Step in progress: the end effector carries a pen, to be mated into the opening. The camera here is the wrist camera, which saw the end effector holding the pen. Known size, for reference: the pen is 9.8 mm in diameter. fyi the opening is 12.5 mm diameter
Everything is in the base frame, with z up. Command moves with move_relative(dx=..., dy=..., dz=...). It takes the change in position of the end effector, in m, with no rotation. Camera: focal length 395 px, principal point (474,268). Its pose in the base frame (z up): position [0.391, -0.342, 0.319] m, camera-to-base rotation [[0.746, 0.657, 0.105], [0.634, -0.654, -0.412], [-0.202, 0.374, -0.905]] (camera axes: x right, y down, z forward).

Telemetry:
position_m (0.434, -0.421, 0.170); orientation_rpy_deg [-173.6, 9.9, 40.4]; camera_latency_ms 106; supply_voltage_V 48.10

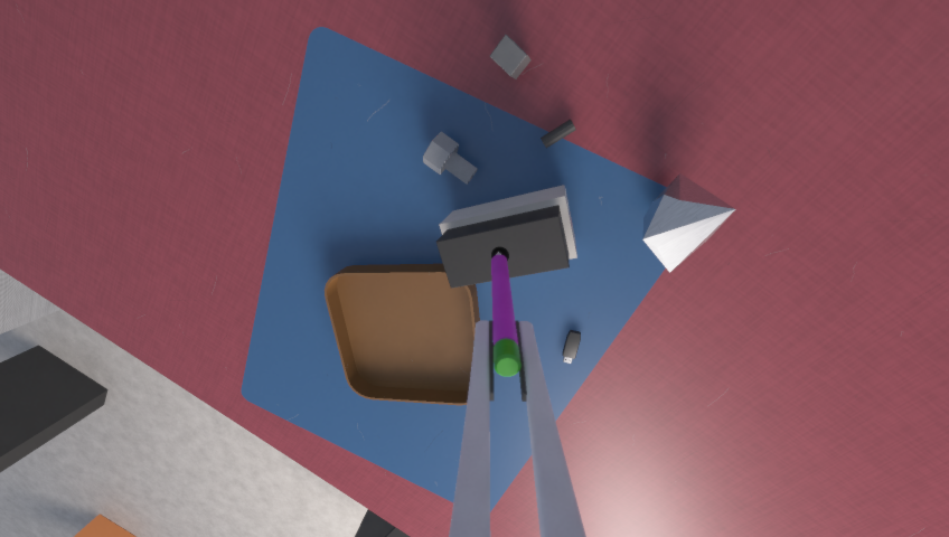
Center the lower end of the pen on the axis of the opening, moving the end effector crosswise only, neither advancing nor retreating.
move_relative(dx=0.003, dy=-0.004, dz=0.000)

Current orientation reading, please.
[-173.6, 9.9, 40.4]

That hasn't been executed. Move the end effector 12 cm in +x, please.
move_relative(dx=0.120, dy=0.000, dz=0.000)
